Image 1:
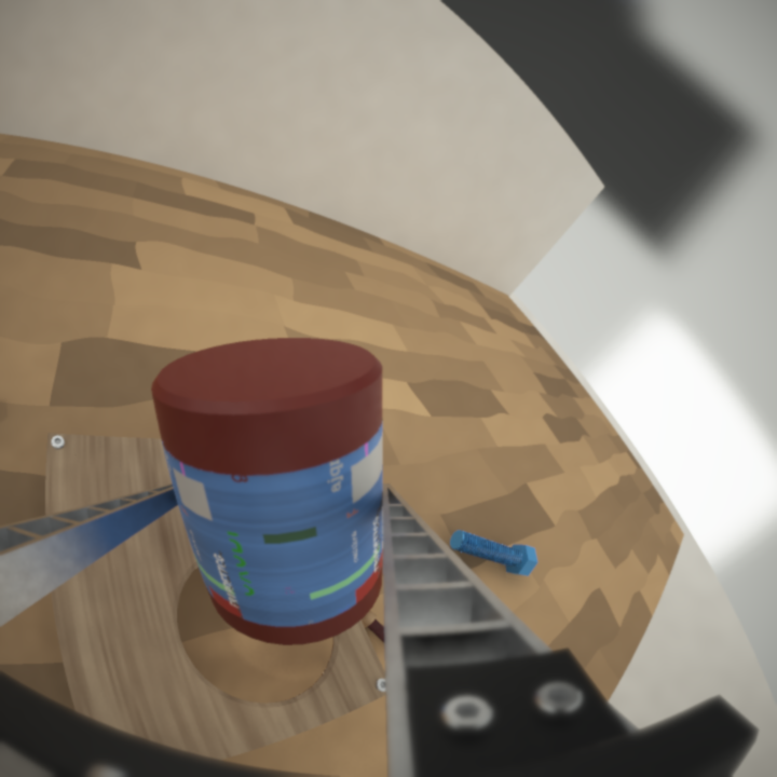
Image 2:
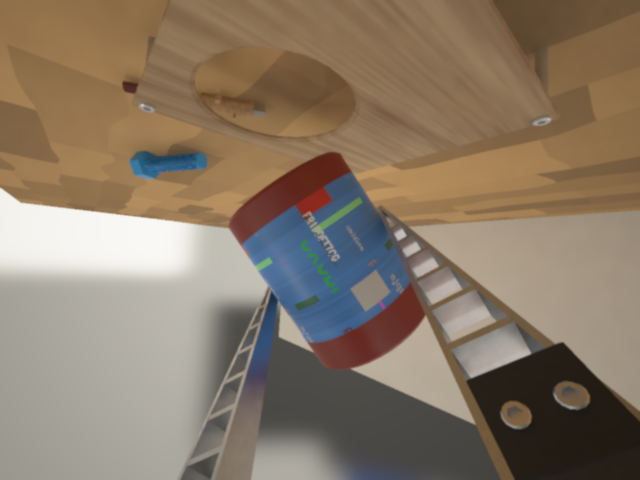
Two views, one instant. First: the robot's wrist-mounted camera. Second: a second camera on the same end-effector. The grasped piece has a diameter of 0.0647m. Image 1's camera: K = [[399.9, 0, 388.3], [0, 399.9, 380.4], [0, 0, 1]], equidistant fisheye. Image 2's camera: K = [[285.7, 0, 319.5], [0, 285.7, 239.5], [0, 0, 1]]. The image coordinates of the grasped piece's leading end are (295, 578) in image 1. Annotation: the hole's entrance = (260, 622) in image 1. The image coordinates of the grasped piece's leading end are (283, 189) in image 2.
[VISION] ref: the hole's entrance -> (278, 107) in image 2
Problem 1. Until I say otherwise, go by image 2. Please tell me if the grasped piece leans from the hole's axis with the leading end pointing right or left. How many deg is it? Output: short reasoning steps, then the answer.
Leading end at (283, 189)
50 mm back along its center line: (339, 272)
If it were straight, that would be at (276, 291)
The difference has a component of 61.5 px right
At about 2.02 px/mm, that's 61.5 / 2.02 = 30.4 mm
Its tail end leans asin(30.4 / 50) = 37° that way, so its leading end points left
Final answer: 37° left
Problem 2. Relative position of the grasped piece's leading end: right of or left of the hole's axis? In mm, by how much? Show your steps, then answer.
Leading end at (283, 189), hole at (278, 107)
Gap along the axis ≈ 36.2 mm
Pushed straight in, it lands at (288, 118)
Its miss has a component of 10.8 px right
Scale that way ≈ 2.09 px/mm
Offset = 10.8 / 2.09 = 5.2 mm
Final answer: 5.2 mm right
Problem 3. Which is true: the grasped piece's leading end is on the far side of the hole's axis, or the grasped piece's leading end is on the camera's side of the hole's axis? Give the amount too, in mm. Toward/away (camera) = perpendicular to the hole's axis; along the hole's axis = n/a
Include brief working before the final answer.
Image 2: leading end at (283, 189), hole at (278, 107)
Image 1: leading end at (295, 578), hole at (260, 622)
Let g be the gap along the axis, d the offset away from image 2's camera, and s the offset to the right in image 2
s ≈ 5.2 mm
In image 2 it looks 36.1 mm out along the axis: 0.88 g + 0.48 d - 0.01 s = 36.1
In image 1 it looks 20.5 mm out along the axis: 0.37 g + 0.9 d - 0.22 s = 20.5
Solving: g = 36.0 mm, d = 9.2 mm
Final answer: 9.2 mm to the far side
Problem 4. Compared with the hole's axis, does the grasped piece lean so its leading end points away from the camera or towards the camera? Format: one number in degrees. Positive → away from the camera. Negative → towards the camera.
-2
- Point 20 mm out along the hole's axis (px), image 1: (276, 613)
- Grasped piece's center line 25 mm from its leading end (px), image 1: (285, 527)
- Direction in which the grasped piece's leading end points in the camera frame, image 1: [-0.01, 0.95, 0.32]
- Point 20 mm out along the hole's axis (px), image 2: (275, 149)
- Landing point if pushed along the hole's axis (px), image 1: (264, 601)
